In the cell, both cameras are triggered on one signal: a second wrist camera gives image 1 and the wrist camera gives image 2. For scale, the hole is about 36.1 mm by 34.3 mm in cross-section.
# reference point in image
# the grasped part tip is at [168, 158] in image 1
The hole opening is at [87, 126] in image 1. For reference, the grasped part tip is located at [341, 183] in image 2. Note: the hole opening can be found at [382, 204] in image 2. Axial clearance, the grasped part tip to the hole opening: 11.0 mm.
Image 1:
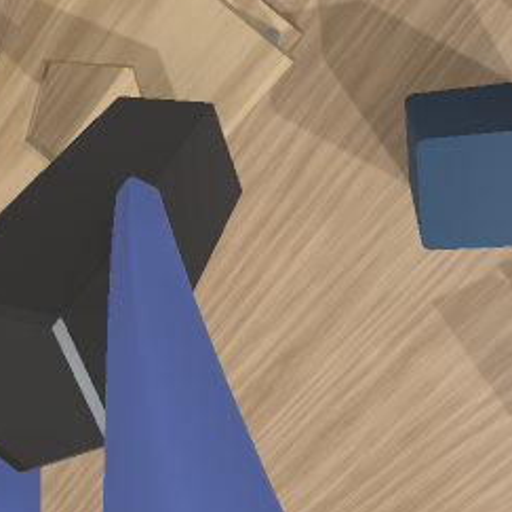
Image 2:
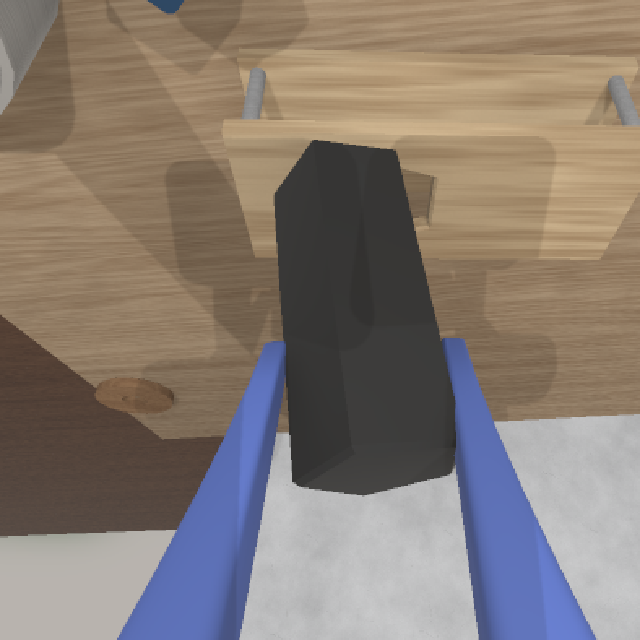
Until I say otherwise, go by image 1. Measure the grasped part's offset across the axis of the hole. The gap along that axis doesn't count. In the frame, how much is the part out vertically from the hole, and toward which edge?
2 mm, toward the bottom edge
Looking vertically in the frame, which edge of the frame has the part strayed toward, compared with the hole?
The bottom edge
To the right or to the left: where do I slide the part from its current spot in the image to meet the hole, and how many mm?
To the left, 23 mm
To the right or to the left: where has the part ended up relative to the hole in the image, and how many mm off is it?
To the right, 23 mm
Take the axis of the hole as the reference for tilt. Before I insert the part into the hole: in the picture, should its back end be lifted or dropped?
Lifted
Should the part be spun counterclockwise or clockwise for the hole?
Clockwise
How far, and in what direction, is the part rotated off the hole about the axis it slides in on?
2.5 degrees counterclockwise
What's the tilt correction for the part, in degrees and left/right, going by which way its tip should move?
5.4° left
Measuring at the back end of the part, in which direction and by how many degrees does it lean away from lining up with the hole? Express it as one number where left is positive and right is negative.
+5.4°
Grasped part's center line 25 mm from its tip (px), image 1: [131, 210]
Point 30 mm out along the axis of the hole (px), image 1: [44, 168]
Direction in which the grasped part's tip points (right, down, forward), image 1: [0.38, -0.47, 0.80]
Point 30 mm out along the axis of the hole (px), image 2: [384, 282]
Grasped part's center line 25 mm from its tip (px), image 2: [352, 256]
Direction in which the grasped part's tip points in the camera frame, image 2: [-0.16, -0.84, 0.52]
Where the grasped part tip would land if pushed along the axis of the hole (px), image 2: [342, 155]
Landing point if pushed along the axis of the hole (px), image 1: [178, 143]
